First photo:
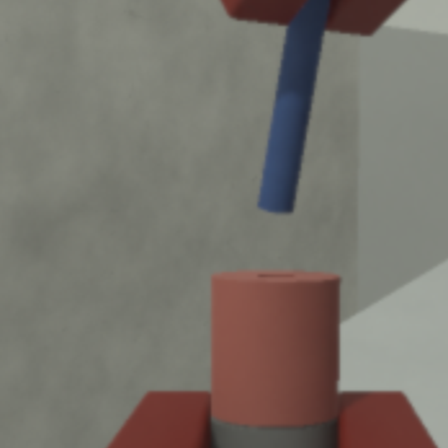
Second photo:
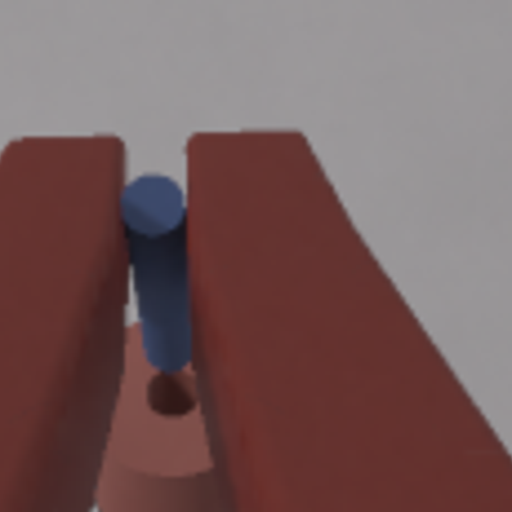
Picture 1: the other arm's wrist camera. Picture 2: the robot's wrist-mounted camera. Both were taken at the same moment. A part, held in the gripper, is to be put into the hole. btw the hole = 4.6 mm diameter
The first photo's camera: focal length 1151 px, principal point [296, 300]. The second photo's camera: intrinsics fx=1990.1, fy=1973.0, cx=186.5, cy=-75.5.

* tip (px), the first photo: [275, 209]
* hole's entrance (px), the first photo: [275, 275]
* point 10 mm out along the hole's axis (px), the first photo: [276, 188]
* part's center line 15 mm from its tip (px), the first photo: [297, 78]
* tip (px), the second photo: [169, 346]
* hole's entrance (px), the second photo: [172, 393]
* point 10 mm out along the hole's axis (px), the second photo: [169, 333]
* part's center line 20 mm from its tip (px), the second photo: [161, 275]
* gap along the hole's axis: 7.7 mm
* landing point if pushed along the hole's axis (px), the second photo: [172, 392]
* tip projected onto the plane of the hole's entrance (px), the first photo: [274, 275]
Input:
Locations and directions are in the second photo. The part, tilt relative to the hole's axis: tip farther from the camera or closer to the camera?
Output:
farther
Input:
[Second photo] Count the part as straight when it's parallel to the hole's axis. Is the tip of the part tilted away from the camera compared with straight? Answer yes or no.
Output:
yes
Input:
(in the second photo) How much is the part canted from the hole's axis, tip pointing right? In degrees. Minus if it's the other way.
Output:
0.8
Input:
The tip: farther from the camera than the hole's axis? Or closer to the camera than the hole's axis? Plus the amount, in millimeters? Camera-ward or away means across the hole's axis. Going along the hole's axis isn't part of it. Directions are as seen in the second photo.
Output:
0.1 mm farther
